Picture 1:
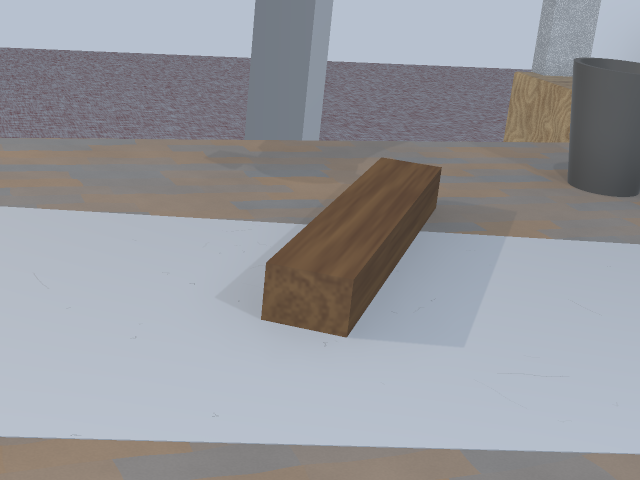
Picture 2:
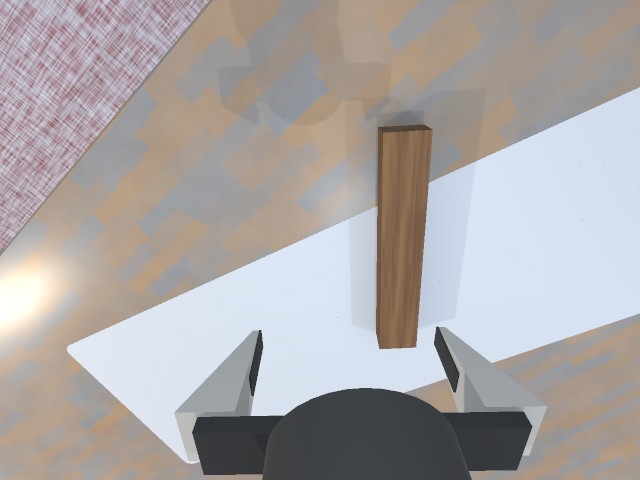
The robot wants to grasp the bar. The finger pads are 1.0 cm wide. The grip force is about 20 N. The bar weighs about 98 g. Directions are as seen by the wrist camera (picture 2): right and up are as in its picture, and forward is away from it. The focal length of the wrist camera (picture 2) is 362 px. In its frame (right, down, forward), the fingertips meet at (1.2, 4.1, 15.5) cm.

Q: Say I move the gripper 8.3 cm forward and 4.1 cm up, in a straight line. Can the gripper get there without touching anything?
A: Yes.

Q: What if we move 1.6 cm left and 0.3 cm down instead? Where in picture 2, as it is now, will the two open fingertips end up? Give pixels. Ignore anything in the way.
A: (224, 344) and (397, 341)

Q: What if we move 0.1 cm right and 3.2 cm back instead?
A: (251, 363) and (468, 359)

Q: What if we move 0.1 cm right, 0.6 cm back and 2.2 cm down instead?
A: (263, 394) and (442, 391)

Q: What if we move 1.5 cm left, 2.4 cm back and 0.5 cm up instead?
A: (210, 342) and (414, 338)
